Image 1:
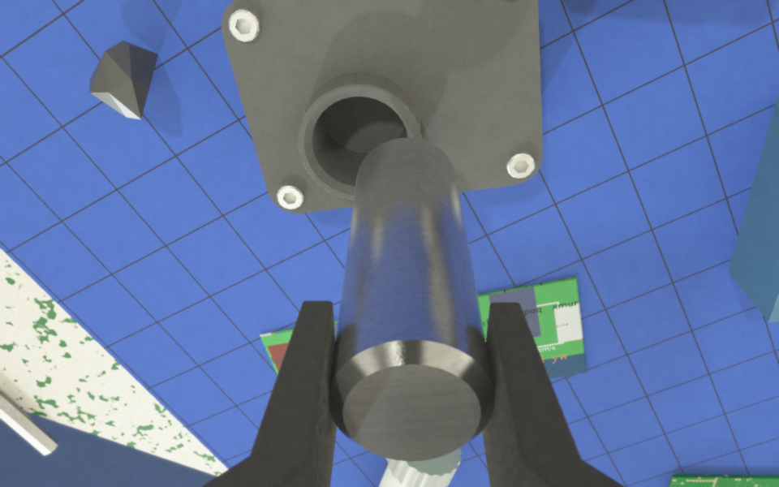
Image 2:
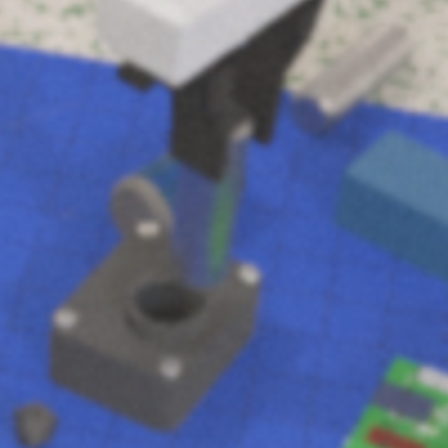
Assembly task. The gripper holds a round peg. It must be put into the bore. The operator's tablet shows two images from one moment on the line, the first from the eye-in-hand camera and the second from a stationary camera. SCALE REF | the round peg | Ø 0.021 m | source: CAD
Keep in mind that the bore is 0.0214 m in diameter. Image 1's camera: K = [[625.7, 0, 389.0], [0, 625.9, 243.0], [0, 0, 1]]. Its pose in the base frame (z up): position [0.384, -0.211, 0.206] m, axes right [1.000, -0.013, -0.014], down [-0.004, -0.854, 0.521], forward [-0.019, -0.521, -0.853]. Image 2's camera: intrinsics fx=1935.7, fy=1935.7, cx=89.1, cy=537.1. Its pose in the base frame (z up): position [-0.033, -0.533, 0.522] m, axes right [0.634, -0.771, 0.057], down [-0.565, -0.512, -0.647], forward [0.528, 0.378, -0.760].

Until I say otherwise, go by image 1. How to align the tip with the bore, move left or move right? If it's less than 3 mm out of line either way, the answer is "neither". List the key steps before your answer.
Tip at (406, 180), bore at (359, 146)
Gap along the axis ≈ 8.8 mm
Pushed straight in, it lands at (406, 163)
Its miss has a component of 47.2 px right
Scale that way ≈ 4.52 px/mm
Offset = 47.2 / 4.52 = 10.4 mm
Final answer: Left
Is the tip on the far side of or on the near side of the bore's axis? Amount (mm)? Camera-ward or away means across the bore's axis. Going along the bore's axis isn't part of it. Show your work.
Image 1: tip at (406, 180), bore at (359, 146)
Image 2: tip at (197, 270), bore at (166, 299)
Let g be the gap along the axis, d the offset away from image 1's camera, and s the offset to the right in image 1
s ≈ 10.5 mm
In image 1 it looks 5.7 mm out along the axis: 0.39 g + 0.92 d - 0.09 s = 5.7
In image 2 it looks 10.7 mm out along the axis: 0.74 g - 0.41 d + 0.53 s = 10.7
Solving: g = 8.9 mm, d = 3.5 mm
Final answer: Far side, 3.5 mm
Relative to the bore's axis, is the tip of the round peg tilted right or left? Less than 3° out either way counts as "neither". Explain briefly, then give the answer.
Tip at (406, 180)
50 mm back along its center line: (409, 336)
If it were straight, that would be at (409, 333)
The difference has a component of 0.6 px right
At about 6.99 px/mm, that's 0.6 / 6.99 = 0.1 mm
Its back end leans asin(0.1 / 50) = 0° that way
Final answer: neither
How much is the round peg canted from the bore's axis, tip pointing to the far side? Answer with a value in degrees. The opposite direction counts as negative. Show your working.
If it were straight, the round peg would be seen about 26° from end-on
It's seen about 26° from end-on
Its back end leans 26 - 26 = 0°
Final answer: 0
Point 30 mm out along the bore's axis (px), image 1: (350, 211)
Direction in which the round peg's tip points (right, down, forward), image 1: [0.01, -0.53, 0.85]
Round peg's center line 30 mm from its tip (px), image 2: (207, 201)
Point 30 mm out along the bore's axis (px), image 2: (174, 231)
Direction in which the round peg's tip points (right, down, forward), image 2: [-0.07, 0.64, 0.76]
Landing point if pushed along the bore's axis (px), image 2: (194, 289)
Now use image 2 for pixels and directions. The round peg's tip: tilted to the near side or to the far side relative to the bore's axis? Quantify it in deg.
0°
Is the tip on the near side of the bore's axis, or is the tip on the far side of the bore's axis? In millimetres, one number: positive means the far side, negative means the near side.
6.3
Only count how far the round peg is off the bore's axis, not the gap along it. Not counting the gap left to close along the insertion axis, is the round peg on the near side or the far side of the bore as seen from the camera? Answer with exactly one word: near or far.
far
